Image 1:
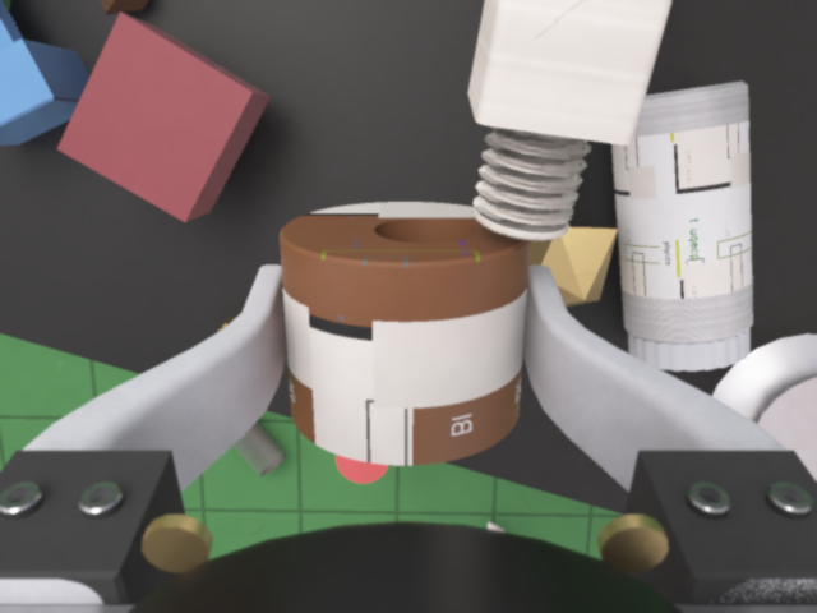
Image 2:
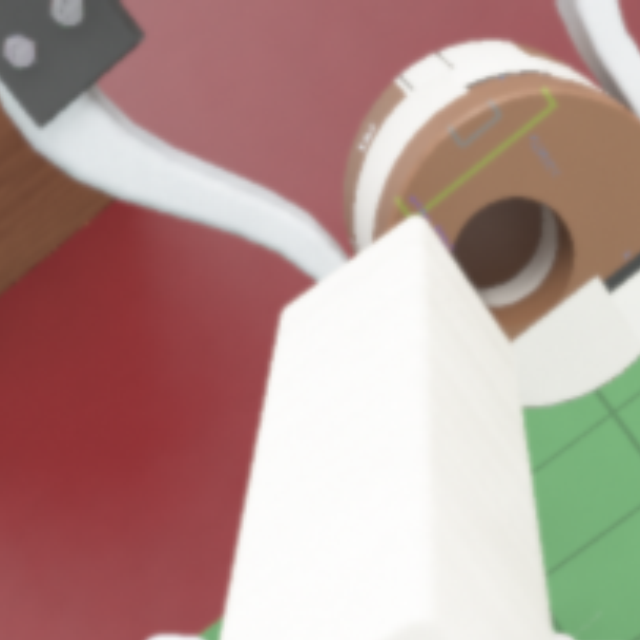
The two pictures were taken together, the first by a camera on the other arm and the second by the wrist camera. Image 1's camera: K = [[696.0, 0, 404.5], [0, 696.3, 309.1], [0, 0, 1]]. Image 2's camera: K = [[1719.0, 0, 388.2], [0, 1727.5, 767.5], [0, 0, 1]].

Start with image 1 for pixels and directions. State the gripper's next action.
Tilt the held handle's tail end 8° left and 7° to the far side, pivoting on its tip. Move the held handle 15.4 mm left and 5.6 mm to the far side. Then guide it straight in.
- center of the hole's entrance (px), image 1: (425, 229)
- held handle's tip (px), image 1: (519, 221)
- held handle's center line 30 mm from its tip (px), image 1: (565, 21)
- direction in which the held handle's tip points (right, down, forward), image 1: [-0.13, 0.87, 0.48]
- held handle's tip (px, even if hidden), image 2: (398, 299)
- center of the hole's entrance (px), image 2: (512, 262)
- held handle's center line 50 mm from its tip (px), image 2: (396, 425)
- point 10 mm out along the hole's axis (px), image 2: (530, 284)
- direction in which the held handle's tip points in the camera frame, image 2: [0.01, -0.51, 0.86]
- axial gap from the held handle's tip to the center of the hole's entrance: 3.1 mm
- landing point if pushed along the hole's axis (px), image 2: (394, 292)
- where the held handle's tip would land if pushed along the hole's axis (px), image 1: (518, 240)
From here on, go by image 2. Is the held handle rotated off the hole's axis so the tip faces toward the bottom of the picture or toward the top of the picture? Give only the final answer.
down
